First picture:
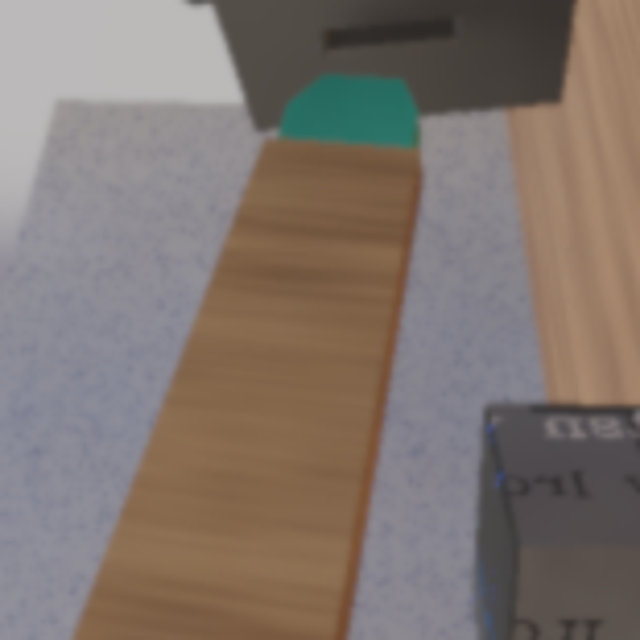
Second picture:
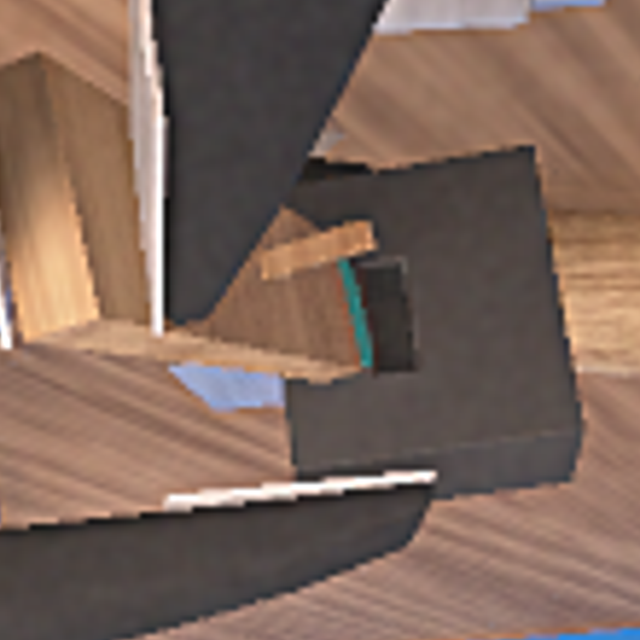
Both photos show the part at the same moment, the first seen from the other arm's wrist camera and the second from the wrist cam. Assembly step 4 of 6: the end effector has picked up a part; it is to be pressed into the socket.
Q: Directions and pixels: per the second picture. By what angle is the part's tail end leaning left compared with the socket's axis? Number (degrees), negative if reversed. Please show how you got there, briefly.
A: Tip at [354, 319]
50 mm back along its center line: [159, 245]
If it were straight, that would be at [332, 41]
The difference has a component of 183.7 px left
At about 13.95 px/mm, that's 183.7 / 13.95 = 13.2 mm
Its tail end leans asin(13.2 / 50) = 15° that way, so its tip points right
Answer: 15

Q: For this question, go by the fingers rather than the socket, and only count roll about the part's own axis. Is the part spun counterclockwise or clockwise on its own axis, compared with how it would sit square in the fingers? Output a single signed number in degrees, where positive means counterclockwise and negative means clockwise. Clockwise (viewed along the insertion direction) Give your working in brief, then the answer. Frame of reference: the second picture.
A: Across its tip, its midline runs from [346, 286] to [361, 353]
Square in the fingers, that would run from [350, 285] to [357, 354]
So it's rolled about 7° counterclockwise
Answer: 7

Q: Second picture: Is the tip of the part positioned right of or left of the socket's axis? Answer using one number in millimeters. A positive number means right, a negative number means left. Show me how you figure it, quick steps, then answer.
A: Tip at [354, 319], socket at [389, 316]
Gap along the axis ≈ 6.6 mm
Pushed straight in, it lands at [356, 345]
Its miss has a component of 35.3 px left
Scale that way ≈ 10.07 px/mm
Offset = 35.3 / 10.07 = 3.5 mm
Answer: -3.5

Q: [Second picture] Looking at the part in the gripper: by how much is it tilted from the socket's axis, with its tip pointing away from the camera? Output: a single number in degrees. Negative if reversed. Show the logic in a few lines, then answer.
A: Tip at [354, 319]
50 mm back along its center line: [159, 245]
If it were straight, that would be at [332, 41]
The difference has a component of 162.1 px closer to the camera
At about 12.5 px/mm, that's 162.1 / 12.5 = 13.0 mm
Its tail end leans asin(13.0 / 50) = 15° that way, so its tip points farther from the camera
Answer: 15

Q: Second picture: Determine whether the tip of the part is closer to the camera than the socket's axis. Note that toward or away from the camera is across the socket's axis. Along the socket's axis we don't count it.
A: yes

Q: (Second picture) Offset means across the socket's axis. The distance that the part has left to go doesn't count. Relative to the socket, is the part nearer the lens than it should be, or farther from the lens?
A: Nearer

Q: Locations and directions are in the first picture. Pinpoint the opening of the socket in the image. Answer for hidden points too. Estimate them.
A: [391, 37]

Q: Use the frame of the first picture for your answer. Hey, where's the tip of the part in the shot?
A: [364, 85]

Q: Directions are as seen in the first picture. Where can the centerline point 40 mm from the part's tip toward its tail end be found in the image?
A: [245, 521]

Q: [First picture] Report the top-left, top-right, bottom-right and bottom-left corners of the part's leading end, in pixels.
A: [324, 74], [402, 79], [404, 96], [327, 90]

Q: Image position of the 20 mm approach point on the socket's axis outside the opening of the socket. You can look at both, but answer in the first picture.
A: [410, 245]

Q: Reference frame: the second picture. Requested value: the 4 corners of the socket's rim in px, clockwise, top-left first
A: [362, 267], [401, 260], [417, 366], [378, 372]

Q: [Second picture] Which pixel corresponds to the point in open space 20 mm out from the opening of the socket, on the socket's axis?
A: [387, 227]

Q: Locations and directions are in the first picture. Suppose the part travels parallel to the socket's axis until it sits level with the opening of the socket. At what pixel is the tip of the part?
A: [359, 18]

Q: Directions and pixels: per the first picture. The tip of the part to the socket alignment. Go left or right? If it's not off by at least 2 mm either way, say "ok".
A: right

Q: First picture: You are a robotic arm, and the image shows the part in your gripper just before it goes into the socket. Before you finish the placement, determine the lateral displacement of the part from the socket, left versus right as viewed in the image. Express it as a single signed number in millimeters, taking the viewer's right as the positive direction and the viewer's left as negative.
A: -2.7 mm

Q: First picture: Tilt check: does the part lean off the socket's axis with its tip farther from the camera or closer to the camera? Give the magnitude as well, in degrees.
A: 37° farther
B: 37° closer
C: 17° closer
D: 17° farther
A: D

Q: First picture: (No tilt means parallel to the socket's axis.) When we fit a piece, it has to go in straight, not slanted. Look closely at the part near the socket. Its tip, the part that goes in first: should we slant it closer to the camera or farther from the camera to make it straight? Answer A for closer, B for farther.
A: A
